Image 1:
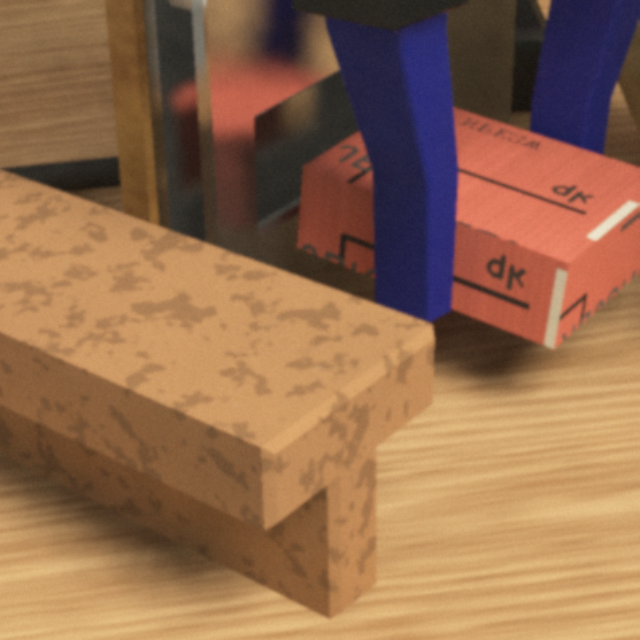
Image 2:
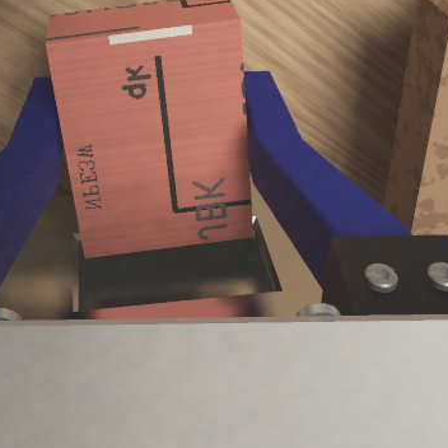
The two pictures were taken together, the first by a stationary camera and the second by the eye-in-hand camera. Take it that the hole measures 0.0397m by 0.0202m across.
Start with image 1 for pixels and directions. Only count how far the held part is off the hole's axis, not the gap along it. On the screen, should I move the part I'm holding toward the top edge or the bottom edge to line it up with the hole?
top

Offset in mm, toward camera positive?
-3.1 mm

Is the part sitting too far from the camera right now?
Yes

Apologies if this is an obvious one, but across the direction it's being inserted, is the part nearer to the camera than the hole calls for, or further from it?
further

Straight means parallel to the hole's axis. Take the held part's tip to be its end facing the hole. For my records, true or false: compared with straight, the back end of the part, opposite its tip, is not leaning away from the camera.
False

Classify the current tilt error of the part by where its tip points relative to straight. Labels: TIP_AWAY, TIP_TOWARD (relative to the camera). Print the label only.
TIP_TOWARD

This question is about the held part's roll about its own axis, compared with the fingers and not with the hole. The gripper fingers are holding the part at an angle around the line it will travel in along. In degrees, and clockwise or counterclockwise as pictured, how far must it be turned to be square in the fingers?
4 degrees, clockwise

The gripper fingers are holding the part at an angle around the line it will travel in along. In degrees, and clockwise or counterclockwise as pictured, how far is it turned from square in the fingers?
4 degrees, counterclockwise

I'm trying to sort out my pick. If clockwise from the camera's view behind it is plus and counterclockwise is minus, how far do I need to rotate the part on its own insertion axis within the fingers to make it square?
4°

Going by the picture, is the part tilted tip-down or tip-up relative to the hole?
tip-up

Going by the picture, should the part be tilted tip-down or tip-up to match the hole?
tip-down

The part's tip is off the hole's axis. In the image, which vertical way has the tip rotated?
Up
